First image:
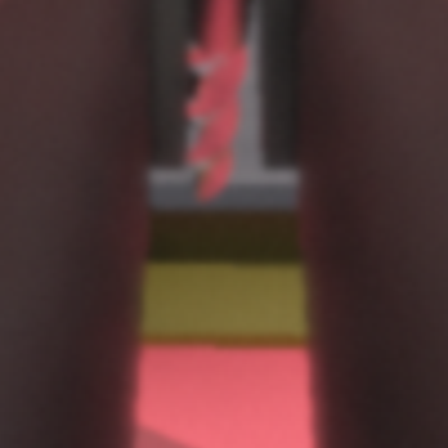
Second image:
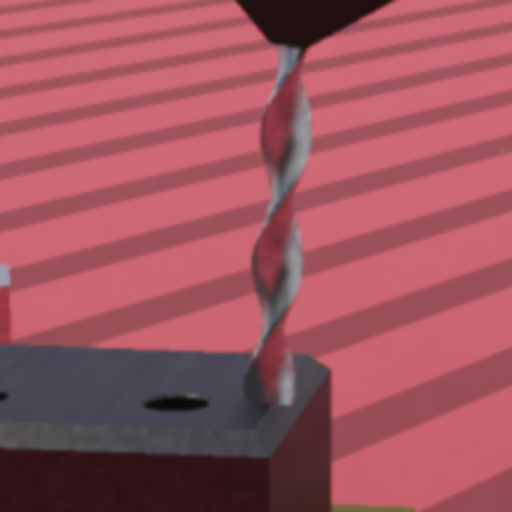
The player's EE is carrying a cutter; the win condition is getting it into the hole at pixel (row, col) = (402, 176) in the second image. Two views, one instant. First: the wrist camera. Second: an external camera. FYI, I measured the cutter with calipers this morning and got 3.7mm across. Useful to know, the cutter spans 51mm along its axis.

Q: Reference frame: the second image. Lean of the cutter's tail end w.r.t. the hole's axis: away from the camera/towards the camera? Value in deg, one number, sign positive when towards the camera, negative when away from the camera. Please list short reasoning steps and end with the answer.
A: If it were straight, the cutter would be seen about 75° from end-on
It's seen about 76° from end-on
Its tail end leans 76 - 75 = 1° away from the camera, so its lower end points towards the camera
So: -1

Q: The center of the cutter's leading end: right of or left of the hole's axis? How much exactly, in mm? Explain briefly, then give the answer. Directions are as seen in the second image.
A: Lower end at (268, 400), hole at (176, 402)
Gap along the axis ≈ 0.3 mm
Pushed straight in, it lands at (268, 404)
Its miss has a component of 91.5 px right
Scale that way ≈ 14.32 px/mm
Offset = 91.5 / 14.32 = 6.4 mm
So: Right, 6.4 mm

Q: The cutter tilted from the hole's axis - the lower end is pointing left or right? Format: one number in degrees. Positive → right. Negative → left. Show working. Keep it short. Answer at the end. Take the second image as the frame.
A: Lower end at (268, 400)
20 mm back along its center line: (286, 123)
If it were straight, that would be at (266, 123)
The difference has a component of 20.1 px right
At about 14.55 px/mm, that's 20.1 / 14.55 = 1.4 mm
Its tail end leans asin(1.4 / 20) = 4° that way, so its lower end points left
So: -4
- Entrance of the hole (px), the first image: (201, 97)
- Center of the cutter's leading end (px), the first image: (205, 177)
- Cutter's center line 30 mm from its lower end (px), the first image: (220, 14)
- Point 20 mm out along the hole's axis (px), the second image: (172, 124)
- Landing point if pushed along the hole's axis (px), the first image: (205, 178)
